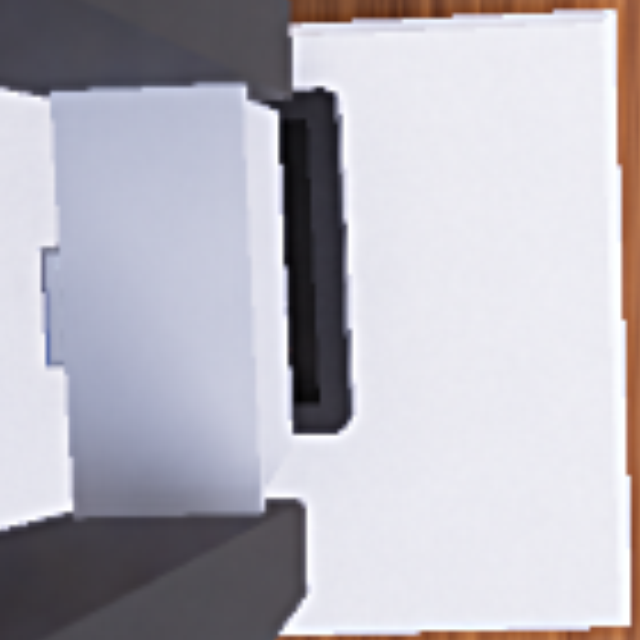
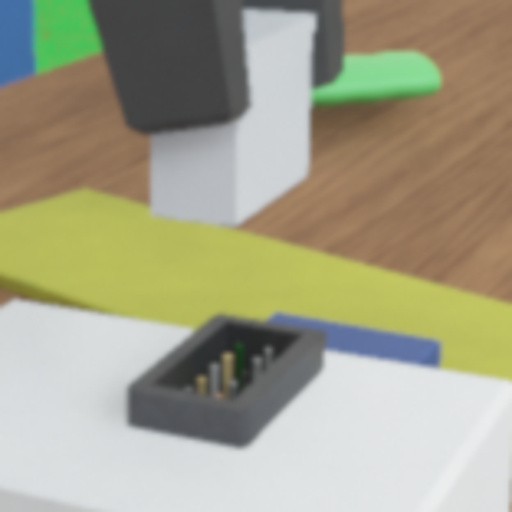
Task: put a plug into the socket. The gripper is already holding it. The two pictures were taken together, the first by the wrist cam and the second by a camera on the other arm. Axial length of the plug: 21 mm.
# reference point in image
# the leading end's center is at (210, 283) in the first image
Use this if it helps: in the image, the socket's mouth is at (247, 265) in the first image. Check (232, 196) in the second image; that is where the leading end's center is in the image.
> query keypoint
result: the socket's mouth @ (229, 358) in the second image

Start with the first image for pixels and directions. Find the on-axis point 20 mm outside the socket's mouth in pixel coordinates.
(212, 280)
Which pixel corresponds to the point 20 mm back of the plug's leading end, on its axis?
(159, 303)
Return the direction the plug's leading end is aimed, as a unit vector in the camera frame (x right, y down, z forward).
[0.05, -0.07, 1.00]
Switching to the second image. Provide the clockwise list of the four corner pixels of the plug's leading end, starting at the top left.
(150, 216), (228, 168), (307, 177), (235, 227)
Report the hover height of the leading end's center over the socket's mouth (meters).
0.0218 m
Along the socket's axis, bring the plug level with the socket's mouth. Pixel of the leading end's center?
(230, 358)
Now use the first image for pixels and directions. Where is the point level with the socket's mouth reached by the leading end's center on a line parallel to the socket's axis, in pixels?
(248, 265)
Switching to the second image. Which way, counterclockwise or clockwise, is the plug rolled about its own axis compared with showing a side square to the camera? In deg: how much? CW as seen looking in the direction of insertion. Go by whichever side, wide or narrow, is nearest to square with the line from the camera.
clockwise, 22°
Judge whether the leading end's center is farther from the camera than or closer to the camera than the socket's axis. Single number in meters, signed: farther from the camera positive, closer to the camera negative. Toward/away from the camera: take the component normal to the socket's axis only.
-0.0001
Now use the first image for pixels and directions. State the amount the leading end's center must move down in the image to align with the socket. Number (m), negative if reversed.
-0.0001
